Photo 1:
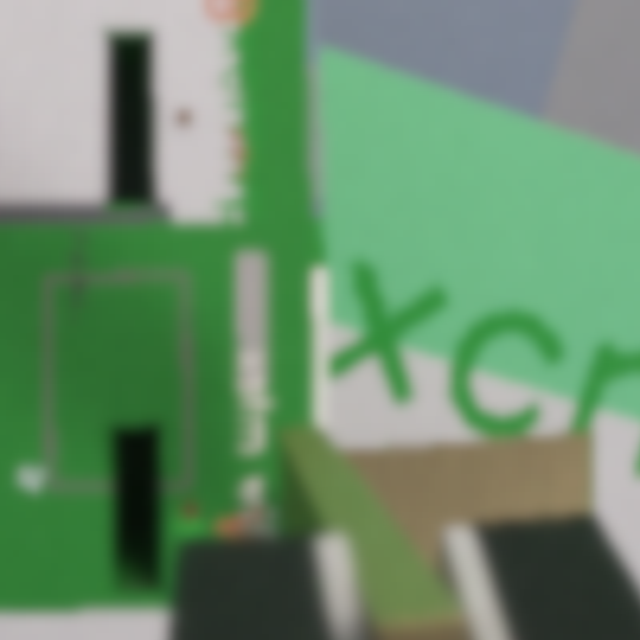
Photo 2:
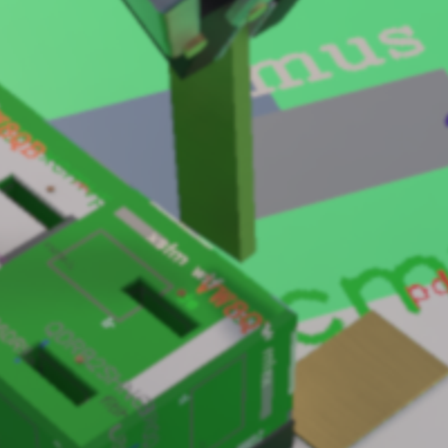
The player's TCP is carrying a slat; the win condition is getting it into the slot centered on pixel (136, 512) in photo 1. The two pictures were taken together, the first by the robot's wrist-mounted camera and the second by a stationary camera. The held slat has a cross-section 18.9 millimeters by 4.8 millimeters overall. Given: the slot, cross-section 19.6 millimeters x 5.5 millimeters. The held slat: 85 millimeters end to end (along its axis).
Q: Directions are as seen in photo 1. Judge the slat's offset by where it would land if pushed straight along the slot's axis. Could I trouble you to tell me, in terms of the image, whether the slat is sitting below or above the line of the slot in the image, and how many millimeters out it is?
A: Above, 1 mm

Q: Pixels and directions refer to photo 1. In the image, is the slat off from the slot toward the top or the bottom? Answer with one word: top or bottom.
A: top

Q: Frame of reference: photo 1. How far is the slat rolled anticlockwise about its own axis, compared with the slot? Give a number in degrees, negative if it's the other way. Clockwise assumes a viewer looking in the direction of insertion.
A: 4

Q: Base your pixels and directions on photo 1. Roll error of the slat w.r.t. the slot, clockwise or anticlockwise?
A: Anticlockwise

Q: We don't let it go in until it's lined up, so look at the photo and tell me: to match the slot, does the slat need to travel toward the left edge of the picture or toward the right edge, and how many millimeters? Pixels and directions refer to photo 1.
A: Toward the left edge, 18 mm

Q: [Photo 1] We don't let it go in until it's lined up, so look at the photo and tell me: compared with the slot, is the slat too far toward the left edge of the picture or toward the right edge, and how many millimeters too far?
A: Toward the right edge, 18 mm
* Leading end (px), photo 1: (304,510)
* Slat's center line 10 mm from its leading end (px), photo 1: (312,528)
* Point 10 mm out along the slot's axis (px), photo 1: (138,530)
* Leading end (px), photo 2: (217,238)
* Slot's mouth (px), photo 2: (160,307)
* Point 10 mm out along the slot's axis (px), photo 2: (160,274)
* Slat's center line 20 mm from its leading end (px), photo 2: (214,171)
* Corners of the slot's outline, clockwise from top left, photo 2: (122,289), (140,277), (200,325), (181,337)
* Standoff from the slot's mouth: 8 mm
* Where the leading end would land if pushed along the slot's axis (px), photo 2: (217,265)
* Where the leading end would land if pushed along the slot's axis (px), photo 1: (295,496)

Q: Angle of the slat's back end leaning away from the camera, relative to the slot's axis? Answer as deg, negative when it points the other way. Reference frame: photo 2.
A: -1

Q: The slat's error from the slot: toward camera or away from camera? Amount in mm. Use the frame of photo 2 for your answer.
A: Away from camera, 13 mm.

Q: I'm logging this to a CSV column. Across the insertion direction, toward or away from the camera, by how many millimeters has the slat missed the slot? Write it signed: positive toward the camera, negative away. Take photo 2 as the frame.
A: -13
